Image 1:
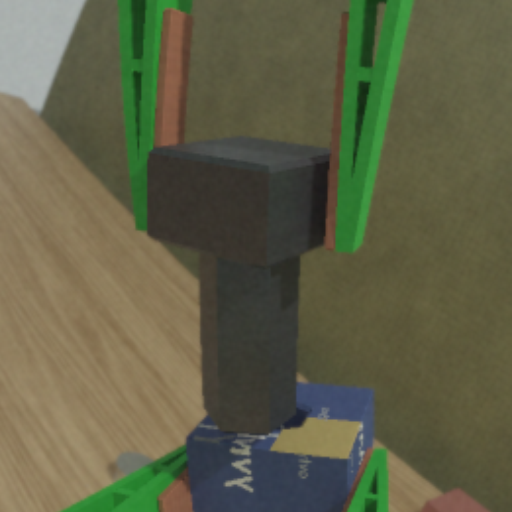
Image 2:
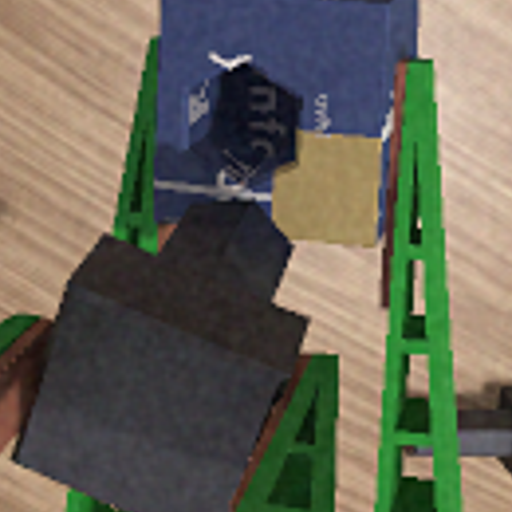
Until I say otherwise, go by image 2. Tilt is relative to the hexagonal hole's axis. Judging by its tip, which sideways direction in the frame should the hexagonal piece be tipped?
Right
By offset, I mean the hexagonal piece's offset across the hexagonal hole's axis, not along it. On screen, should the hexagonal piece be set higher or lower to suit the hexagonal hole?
higher
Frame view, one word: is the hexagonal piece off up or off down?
down
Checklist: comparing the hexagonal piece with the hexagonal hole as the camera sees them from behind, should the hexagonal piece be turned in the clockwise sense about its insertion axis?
No
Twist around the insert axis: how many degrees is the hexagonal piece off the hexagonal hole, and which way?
18°, clockwise
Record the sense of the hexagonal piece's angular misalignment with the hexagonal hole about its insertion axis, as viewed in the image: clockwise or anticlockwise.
clockwise
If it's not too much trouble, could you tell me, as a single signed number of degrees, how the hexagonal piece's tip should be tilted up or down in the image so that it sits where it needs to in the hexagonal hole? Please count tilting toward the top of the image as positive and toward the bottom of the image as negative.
-5°
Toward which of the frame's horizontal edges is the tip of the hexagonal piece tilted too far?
Toward the top edge
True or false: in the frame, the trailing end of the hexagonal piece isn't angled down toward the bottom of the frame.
False
